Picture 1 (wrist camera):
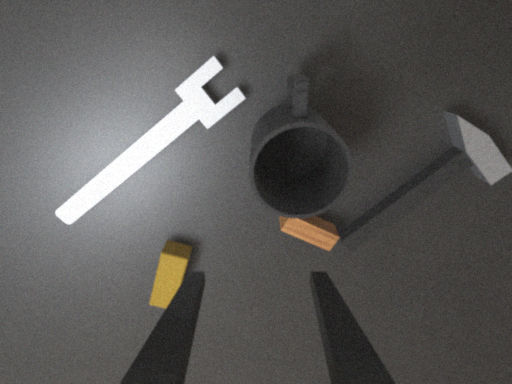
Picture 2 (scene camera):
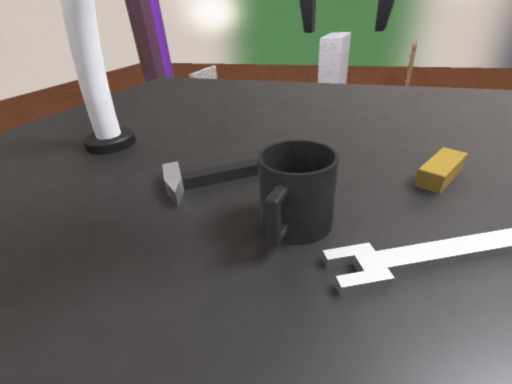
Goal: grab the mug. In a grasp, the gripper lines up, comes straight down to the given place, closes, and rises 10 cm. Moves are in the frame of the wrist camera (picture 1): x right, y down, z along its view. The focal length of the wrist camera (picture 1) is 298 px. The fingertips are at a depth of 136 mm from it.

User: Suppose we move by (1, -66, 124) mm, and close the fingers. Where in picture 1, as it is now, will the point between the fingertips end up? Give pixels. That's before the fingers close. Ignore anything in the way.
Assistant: (257, 160)

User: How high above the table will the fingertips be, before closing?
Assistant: 52 mm

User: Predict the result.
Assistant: It's held firmly, and lifts cleanly.

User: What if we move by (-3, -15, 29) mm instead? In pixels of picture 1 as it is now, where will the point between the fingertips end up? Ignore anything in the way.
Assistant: (252, 234)

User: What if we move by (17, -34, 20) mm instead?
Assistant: (289, 199)

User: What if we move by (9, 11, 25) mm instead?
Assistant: (273, 283)

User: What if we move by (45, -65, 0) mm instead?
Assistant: (356, 134)
